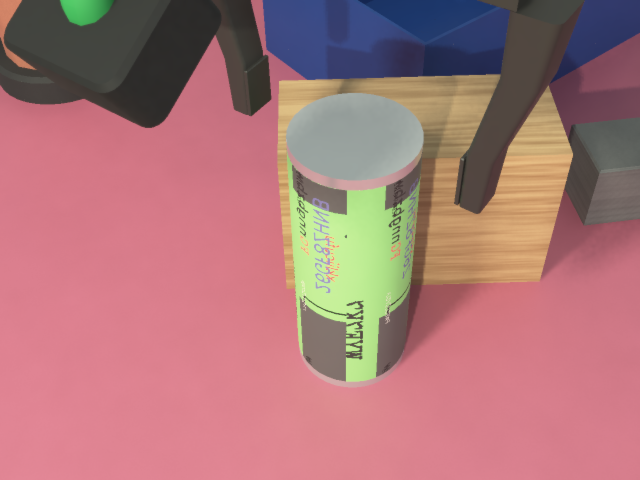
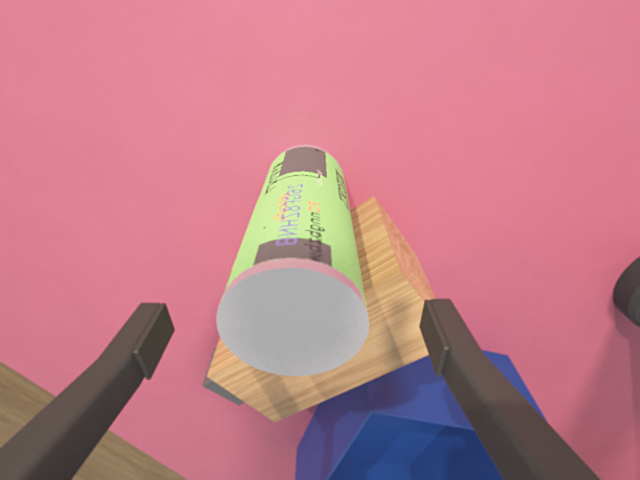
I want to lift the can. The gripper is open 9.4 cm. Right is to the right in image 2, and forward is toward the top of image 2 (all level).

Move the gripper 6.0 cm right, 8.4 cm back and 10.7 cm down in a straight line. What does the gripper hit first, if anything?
The wooden block
